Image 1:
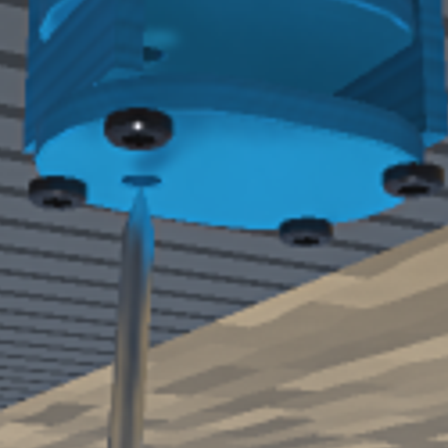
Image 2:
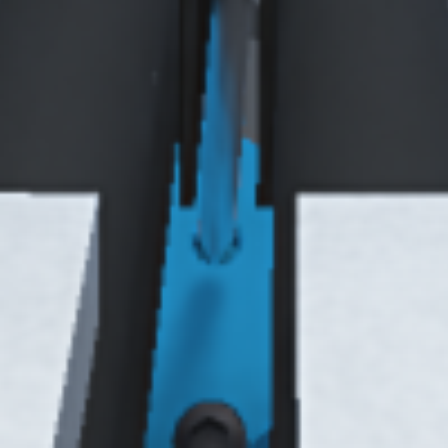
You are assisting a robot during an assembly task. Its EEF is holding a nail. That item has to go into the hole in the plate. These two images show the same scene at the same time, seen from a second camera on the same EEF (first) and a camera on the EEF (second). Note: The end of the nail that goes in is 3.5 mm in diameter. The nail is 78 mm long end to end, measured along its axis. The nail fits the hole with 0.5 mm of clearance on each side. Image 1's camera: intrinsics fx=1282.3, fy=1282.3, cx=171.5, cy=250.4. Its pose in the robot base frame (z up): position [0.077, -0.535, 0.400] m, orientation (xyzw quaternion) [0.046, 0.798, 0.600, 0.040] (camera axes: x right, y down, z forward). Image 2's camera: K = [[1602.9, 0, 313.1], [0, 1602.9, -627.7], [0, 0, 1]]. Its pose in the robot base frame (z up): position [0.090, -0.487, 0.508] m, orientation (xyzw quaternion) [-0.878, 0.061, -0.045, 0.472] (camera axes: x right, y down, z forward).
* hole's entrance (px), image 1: [141, 182]
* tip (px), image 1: [141, 187]
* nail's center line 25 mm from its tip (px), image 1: [126, 423]
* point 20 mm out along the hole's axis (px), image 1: [138, 363]
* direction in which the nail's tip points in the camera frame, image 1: [0.05, -0.97, 0.24]
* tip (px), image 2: [214, 262]
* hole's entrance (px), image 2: [216, 240]
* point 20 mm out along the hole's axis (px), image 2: [213, 118]
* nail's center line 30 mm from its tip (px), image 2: [227, 60]
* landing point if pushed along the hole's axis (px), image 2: [214, 271]
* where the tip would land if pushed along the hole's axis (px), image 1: [141, 173]

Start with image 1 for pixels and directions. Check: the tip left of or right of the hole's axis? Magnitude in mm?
0.0 mm

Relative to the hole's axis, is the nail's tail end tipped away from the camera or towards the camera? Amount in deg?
away, 2°

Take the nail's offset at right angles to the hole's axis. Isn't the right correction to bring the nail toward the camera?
No

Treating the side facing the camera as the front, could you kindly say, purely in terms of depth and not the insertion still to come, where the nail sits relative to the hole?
In front of it

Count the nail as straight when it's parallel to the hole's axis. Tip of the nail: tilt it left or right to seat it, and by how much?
Left by 3°

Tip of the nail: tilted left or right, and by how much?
Right by 3°

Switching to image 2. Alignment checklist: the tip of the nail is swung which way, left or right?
left

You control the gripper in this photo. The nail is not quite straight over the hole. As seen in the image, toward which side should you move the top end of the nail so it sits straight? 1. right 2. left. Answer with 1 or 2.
2
